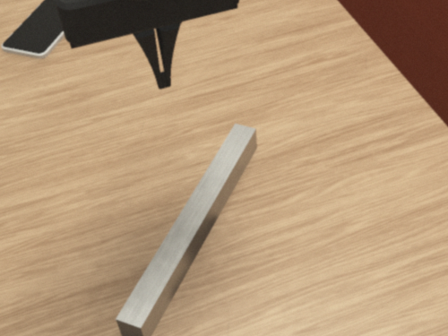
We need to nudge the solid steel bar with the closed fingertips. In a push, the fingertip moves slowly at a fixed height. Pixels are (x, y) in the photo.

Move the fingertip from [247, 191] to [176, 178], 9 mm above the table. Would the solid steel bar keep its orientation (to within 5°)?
No.
